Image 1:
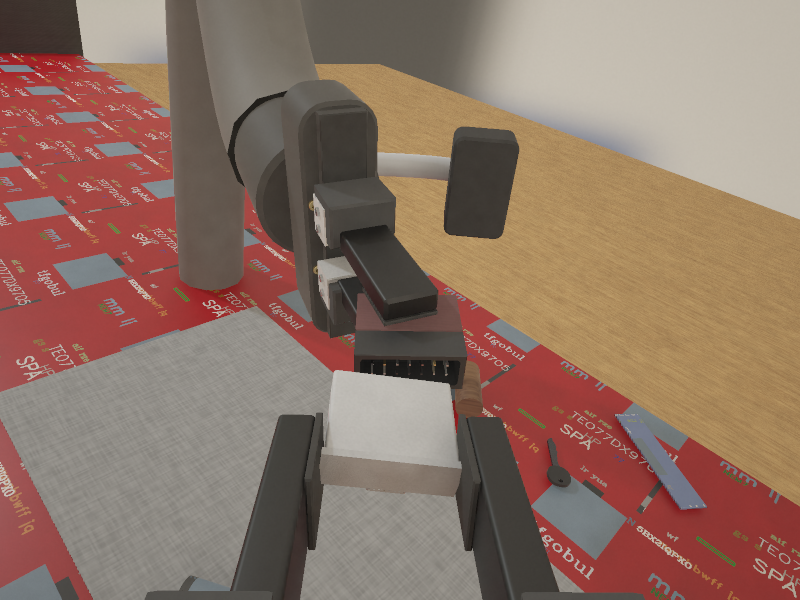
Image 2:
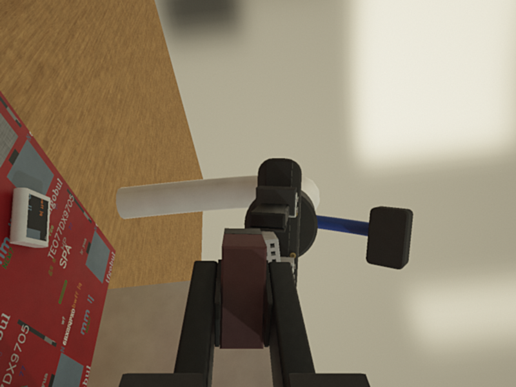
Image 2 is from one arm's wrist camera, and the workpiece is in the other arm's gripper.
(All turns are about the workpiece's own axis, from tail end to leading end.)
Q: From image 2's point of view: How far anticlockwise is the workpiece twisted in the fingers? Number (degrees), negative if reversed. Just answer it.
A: +8.1
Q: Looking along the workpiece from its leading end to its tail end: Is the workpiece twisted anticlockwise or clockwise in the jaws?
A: Anticlockwise
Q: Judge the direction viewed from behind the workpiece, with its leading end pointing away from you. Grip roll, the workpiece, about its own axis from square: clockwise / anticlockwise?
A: Clockwise
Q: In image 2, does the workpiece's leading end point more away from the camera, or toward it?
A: Toward
